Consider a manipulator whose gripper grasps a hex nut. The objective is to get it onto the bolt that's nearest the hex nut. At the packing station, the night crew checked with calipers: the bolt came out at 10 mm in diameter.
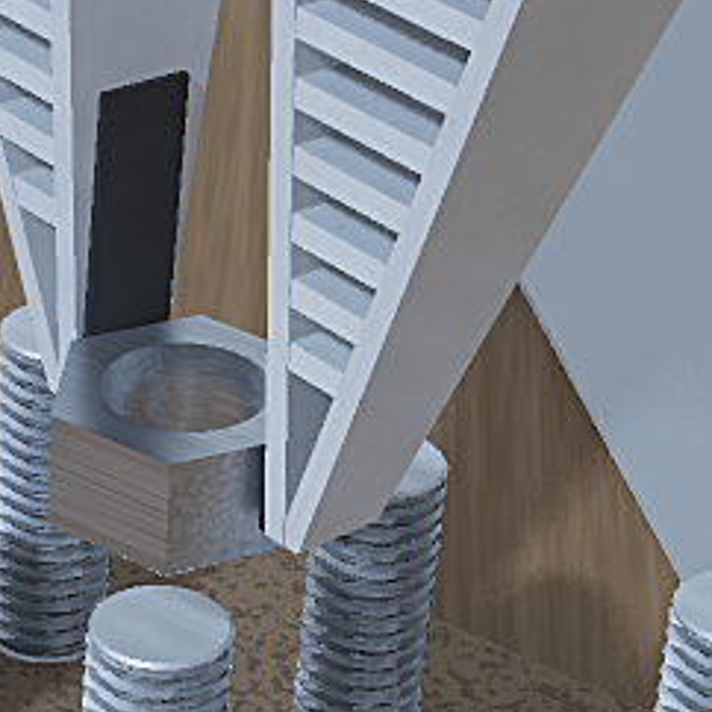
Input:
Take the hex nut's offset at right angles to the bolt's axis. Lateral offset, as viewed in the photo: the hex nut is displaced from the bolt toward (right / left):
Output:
Right

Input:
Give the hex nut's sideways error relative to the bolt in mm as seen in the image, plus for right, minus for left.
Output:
+0.7 mm

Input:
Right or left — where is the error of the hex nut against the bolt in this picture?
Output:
Right

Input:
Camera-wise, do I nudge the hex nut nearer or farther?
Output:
nearer

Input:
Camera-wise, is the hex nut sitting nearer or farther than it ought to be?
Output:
farther

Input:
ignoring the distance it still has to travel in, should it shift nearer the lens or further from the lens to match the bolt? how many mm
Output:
nearer the lens, 0.6 mm
